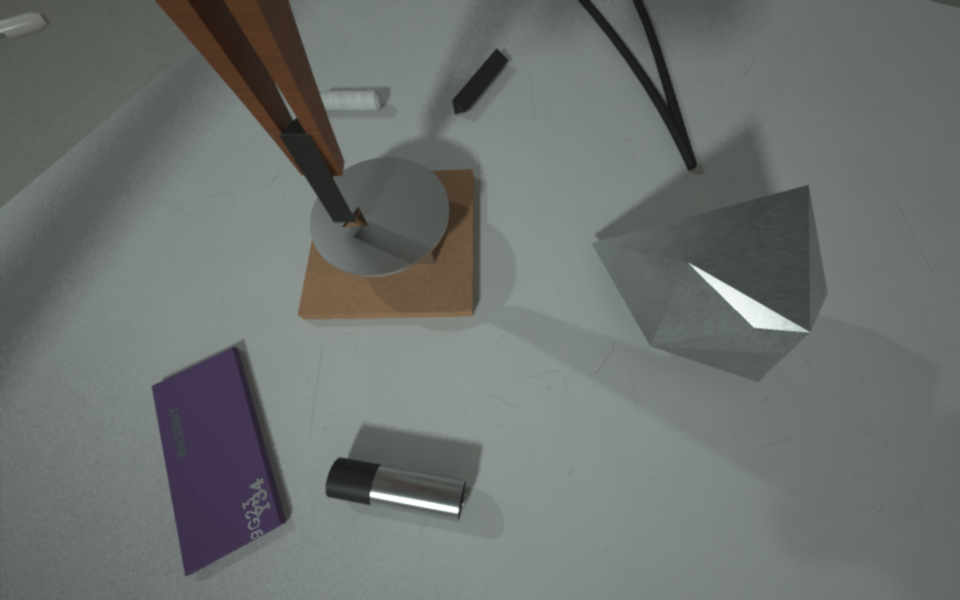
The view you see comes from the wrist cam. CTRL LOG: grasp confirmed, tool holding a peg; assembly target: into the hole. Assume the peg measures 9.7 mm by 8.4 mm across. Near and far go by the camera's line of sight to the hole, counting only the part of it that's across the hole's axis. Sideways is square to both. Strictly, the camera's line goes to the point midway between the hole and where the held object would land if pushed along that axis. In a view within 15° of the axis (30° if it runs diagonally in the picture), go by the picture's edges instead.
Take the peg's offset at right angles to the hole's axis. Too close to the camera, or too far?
Too close.

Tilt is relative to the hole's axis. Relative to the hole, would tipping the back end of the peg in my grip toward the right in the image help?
No

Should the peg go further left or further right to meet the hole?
right
